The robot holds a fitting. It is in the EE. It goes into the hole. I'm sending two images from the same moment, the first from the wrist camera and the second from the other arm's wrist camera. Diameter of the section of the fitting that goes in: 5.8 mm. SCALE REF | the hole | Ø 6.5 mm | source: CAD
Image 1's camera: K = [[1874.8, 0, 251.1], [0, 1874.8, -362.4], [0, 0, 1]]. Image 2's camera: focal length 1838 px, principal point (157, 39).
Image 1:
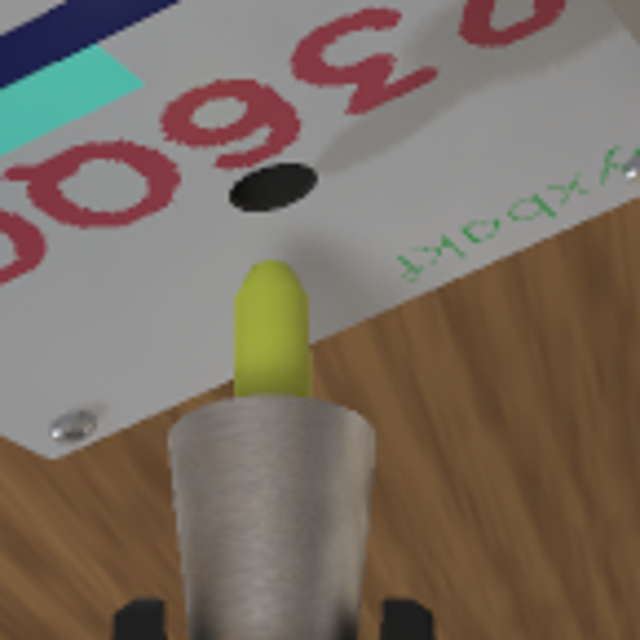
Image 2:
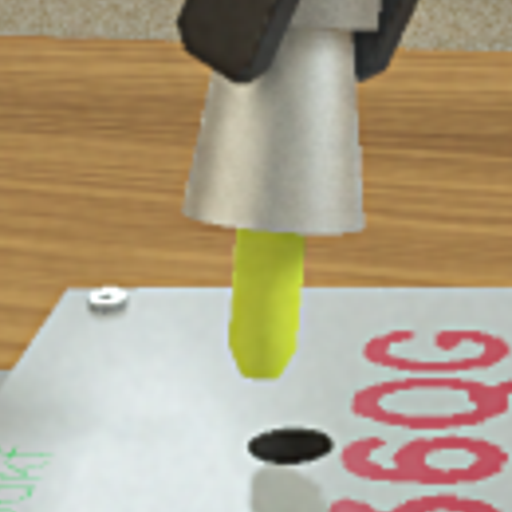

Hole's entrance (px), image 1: (273, 187)
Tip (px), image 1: (271, 270)
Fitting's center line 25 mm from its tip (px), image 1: (273, 612)
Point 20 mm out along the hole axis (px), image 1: (337, 437)
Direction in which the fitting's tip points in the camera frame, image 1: [0.00, -0.70, 0.72]
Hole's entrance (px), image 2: (290, 445)
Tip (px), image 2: (259, 375)
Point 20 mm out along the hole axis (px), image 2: (276, 213)
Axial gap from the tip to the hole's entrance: 5.0 mm
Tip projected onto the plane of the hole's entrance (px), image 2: (263, 430)
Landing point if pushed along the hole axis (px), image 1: (257, 213)
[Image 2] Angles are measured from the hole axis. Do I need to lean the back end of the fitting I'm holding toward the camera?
Yes.
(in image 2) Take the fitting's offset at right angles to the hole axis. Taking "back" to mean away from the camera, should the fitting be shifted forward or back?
forward
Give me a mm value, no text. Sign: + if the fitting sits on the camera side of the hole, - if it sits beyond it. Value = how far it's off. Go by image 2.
-3.2
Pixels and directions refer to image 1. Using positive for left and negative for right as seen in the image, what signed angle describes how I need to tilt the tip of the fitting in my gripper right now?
13°
